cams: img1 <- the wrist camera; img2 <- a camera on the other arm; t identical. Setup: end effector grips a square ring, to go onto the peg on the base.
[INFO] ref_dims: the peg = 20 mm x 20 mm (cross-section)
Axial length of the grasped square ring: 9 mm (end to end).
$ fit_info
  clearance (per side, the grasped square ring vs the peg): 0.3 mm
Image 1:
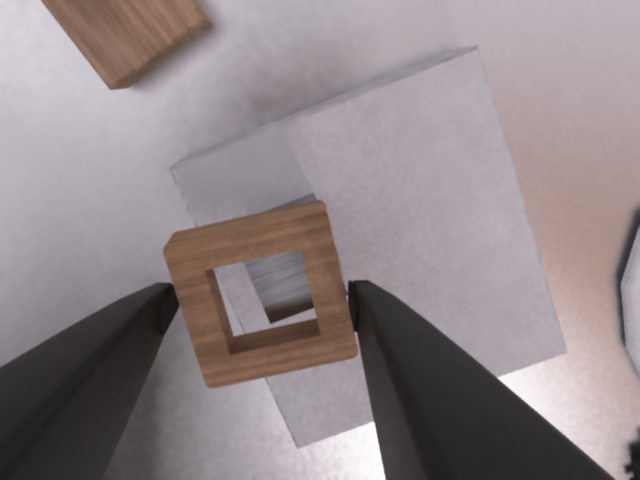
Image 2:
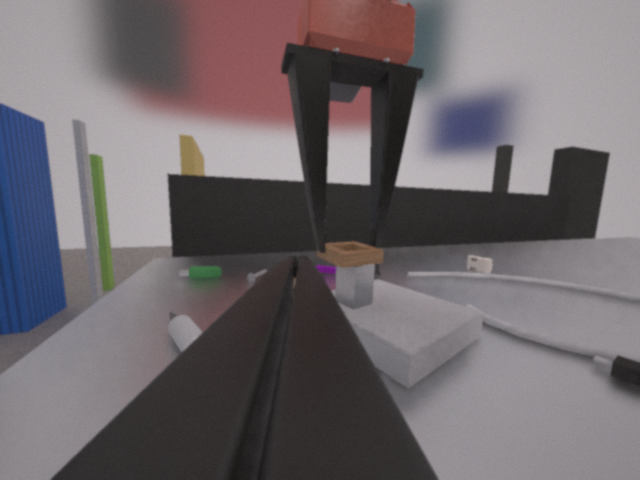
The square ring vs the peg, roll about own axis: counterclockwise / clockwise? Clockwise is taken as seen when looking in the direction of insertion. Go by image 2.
Clockwise

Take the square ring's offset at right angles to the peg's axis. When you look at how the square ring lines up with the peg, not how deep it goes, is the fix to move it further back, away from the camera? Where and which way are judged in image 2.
Yes

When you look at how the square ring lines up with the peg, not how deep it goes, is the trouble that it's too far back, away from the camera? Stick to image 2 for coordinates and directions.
No

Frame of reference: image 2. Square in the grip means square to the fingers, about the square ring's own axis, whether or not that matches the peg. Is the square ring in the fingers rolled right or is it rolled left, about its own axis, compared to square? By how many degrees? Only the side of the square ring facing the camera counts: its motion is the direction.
12.4 degrees right

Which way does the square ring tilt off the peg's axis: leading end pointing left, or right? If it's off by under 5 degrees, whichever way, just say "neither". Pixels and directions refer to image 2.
neither

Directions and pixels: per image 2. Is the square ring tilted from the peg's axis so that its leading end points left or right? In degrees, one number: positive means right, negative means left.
-1.2
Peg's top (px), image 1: (293, 272)
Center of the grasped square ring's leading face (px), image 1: (265, 287)
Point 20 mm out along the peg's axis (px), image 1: (293, 304)
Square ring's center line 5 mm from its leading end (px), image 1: (264, 296)
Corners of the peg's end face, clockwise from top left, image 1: (237, 249), (318, 218), (348, 295), (270, 324)
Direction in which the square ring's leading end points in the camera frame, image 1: [-0.04, -0.31, 0.95]
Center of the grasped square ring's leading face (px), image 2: (348, 259)
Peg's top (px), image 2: (355, 262)
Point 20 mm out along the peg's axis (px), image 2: (356, 236)
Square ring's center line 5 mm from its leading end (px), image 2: (349, 252)
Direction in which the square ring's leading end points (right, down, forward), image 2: [-0.04, 0.98, 0.17]
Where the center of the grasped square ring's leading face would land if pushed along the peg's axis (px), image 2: (348, 263)
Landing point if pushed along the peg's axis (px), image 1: (266, 282)

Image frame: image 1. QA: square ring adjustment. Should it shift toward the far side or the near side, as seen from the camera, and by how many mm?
Near side, 3 mm

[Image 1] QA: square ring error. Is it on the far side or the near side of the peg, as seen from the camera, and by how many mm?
Far side, 3 mm
